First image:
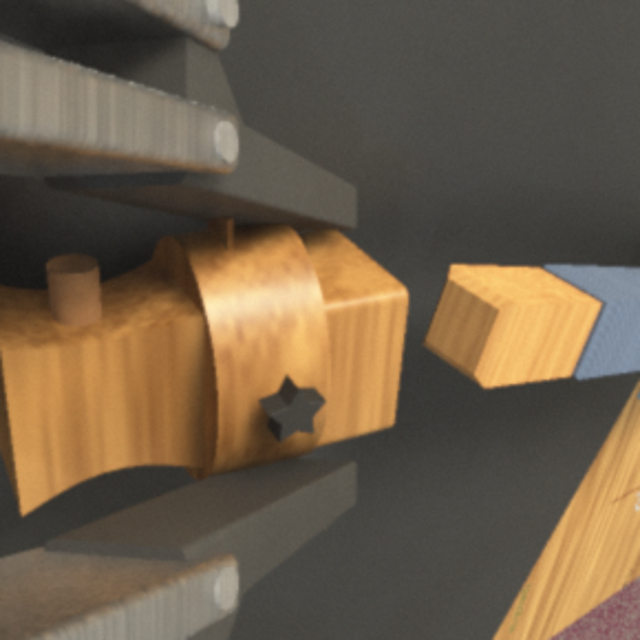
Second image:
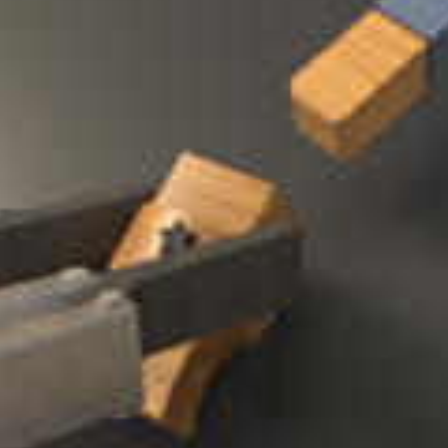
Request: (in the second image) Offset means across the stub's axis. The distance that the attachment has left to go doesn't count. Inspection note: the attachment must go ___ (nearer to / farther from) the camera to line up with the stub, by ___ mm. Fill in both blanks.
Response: Nearer to, 1.5 mm
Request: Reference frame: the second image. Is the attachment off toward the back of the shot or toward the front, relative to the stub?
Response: Toward the back
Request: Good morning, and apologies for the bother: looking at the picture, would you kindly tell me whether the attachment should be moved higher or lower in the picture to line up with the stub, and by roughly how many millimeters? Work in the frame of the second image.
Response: Higher, by 1.0 mm
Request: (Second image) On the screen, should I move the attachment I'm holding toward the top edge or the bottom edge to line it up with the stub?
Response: top
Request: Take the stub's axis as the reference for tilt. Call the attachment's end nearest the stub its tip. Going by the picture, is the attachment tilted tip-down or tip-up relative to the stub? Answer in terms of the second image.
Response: tip-up
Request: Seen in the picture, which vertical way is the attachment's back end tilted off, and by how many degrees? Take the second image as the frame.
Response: Down, 18.4°
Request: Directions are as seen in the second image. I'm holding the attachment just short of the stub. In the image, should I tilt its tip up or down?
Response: Down
